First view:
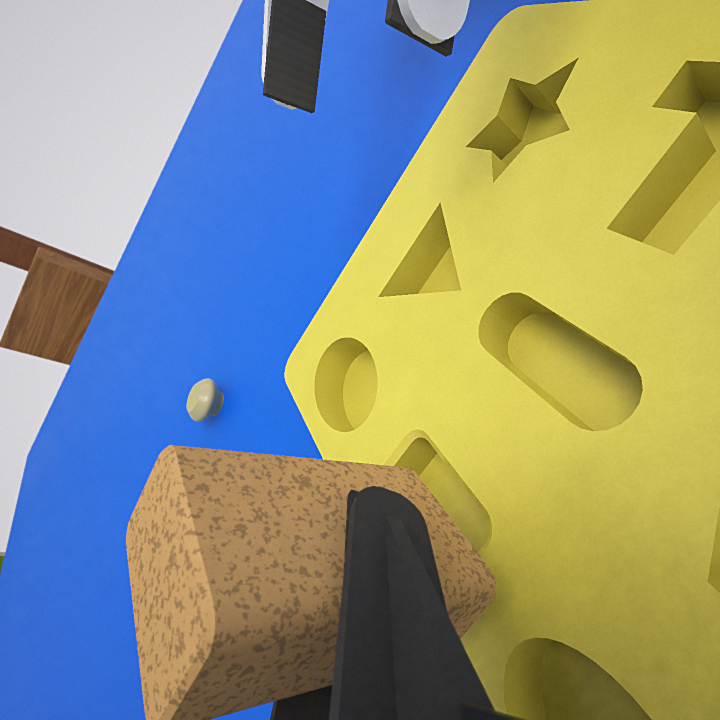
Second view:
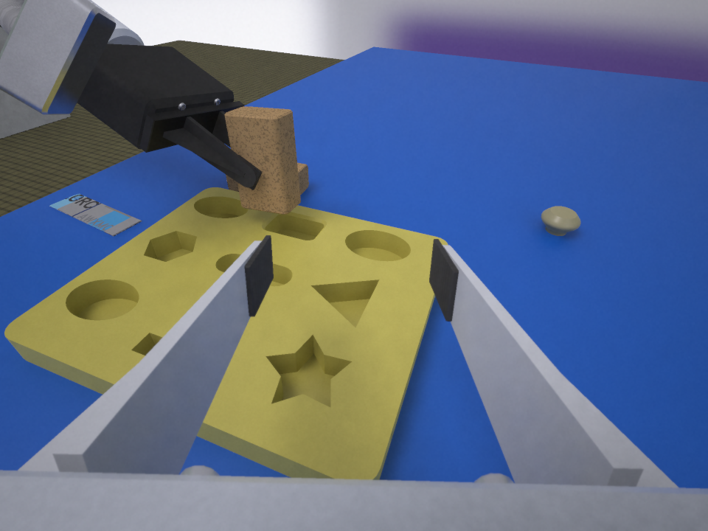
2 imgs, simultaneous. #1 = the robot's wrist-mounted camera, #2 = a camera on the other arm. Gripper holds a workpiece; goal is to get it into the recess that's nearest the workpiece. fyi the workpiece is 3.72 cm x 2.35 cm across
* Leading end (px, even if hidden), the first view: [424, 551]
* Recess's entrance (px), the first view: [424, 505]
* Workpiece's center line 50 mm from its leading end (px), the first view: [229, 565]
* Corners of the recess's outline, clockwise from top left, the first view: [416, 429], [492, 529], [433, 596], [372, 487]
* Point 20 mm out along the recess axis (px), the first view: [371, 496]
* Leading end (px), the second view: [271, 204]
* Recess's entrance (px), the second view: [294, 224]
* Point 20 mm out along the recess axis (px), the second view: [292, 199]
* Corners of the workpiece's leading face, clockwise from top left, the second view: [241, 207], [257, 195], [301, 201], [286, 215]
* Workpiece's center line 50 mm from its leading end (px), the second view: [261, 131]
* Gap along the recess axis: 12.6 mm
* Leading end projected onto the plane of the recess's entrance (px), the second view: [273, 220]
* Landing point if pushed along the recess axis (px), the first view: [458, 554]
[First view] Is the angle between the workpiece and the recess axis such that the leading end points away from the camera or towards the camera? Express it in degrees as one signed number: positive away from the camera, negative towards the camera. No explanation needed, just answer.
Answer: 0
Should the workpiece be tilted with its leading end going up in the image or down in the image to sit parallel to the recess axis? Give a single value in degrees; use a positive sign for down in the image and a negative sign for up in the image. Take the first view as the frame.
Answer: +5
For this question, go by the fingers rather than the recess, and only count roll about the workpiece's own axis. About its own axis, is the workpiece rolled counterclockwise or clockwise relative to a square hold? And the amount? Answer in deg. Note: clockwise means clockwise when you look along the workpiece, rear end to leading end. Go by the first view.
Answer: 0°
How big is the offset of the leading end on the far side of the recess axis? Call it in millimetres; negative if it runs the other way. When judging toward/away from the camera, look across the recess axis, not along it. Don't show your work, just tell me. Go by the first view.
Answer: -12.5
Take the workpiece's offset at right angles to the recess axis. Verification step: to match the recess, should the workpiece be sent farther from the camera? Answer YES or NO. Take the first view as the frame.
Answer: YES
